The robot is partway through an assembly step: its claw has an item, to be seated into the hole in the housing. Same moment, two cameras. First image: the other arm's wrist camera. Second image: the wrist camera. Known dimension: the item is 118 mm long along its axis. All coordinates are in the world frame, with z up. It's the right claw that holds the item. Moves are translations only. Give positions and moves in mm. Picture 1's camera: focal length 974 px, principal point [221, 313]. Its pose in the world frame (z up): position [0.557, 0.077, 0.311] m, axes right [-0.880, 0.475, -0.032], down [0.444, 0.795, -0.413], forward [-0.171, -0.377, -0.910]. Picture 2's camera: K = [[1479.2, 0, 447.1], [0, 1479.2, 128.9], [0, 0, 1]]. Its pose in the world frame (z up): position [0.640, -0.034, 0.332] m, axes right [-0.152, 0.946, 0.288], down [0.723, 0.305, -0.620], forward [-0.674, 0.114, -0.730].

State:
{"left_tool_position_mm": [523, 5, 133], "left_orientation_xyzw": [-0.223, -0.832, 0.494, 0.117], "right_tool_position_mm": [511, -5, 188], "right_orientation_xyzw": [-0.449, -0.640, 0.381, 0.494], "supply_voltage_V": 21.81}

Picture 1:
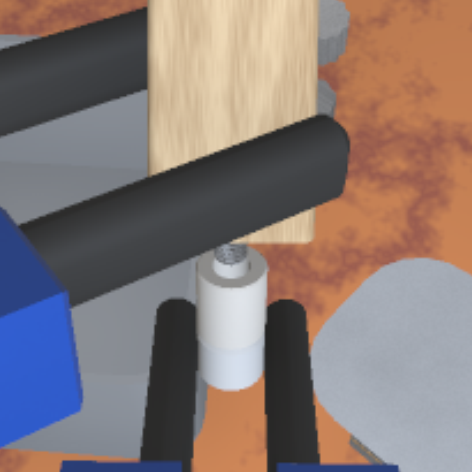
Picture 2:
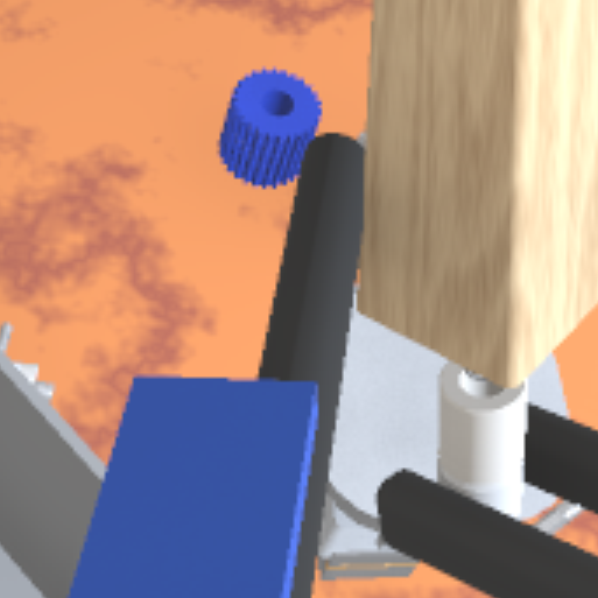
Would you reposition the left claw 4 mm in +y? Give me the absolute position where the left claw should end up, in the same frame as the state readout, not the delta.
[523, 9, 133]
